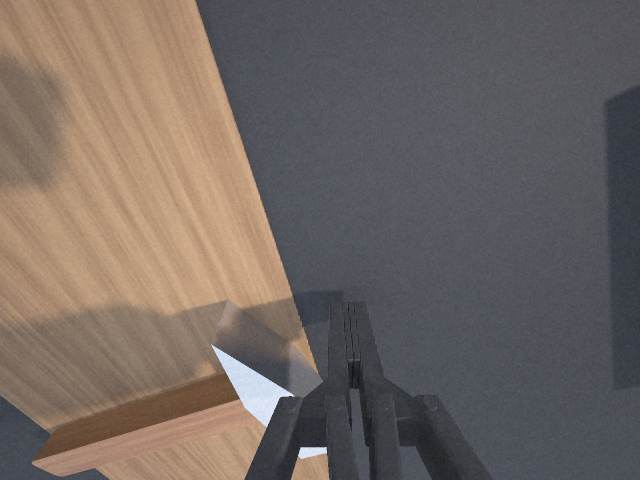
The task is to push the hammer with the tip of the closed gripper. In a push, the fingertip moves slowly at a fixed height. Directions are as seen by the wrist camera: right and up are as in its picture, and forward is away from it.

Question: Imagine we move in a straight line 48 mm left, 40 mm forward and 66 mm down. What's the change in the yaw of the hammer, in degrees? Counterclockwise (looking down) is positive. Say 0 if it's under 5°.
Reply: 0

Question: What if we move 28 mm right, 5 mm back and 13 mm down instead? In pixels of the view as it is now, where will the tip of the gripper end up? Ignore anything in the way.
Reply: (406, 345)

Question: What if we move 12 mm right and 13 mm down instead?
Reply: (372, 341)
